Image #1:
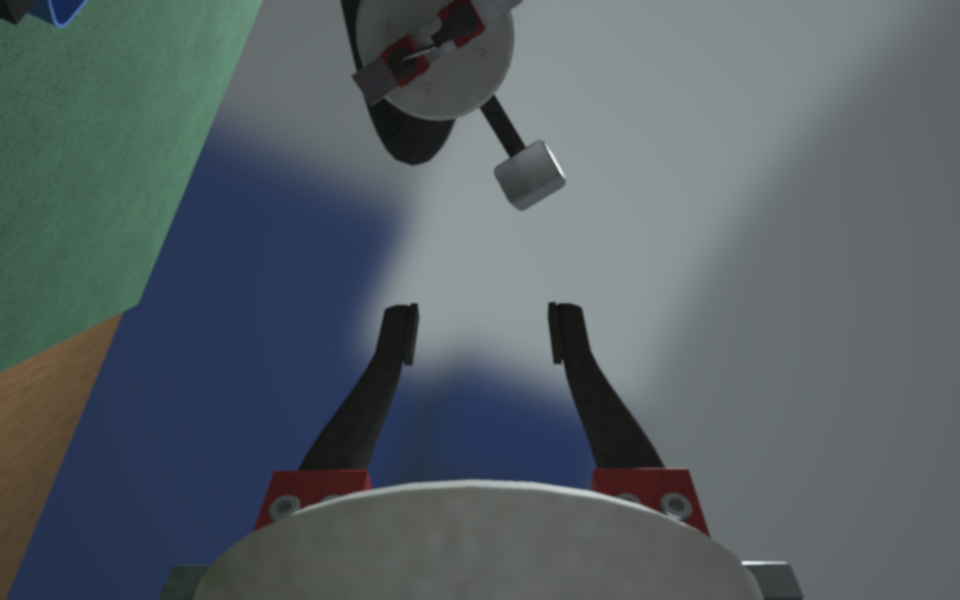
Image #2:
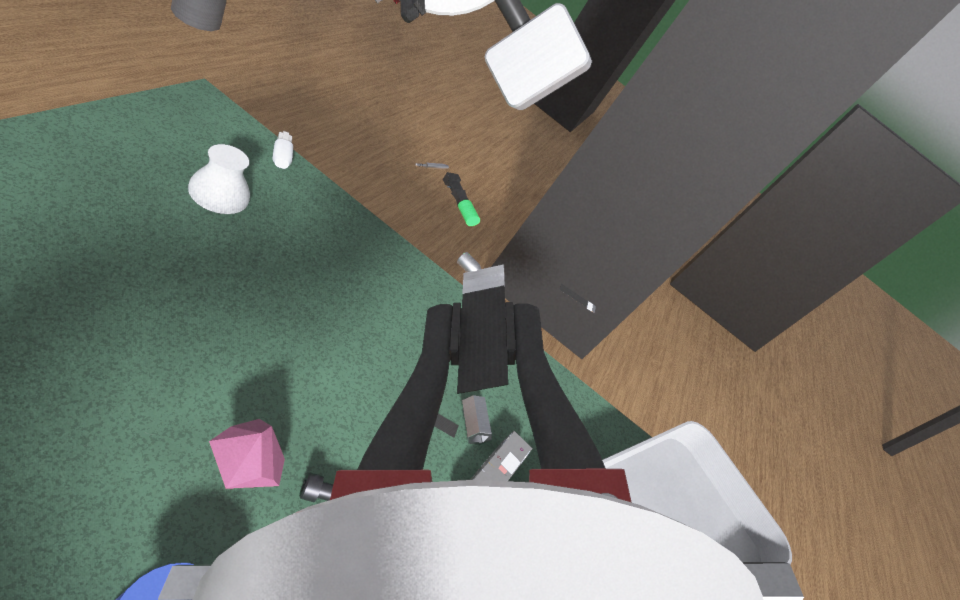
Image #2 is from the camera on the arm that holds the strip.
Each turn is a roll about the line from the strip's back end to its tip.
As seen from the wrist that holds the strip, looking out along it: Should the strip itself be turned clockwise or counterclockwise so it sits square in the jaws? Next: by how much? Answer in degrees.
clockwise, 14°
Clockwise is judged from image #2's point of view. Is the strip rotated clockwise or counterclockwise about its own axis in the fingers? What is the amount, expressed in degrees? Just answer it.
counterclockwise, 14°
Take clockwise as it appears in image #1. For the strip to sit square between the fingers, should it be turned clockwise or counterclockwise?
counterclockwise
